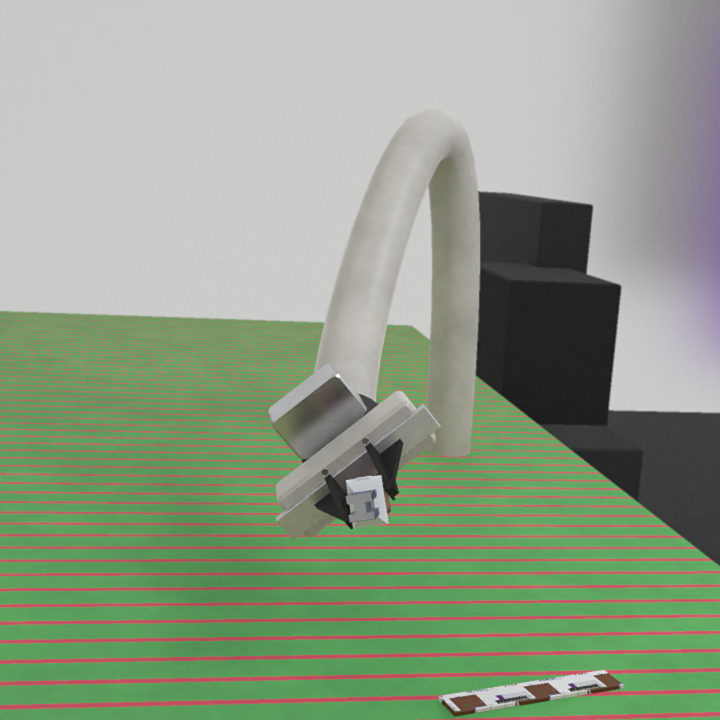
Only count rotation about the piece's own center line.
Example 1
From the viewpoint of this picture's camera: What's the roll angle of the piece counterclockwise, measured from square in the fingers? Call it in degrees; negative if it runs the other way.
-29
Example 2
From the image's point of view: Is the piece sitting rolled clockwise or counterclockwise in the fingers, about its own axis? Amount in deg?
29° clockwise
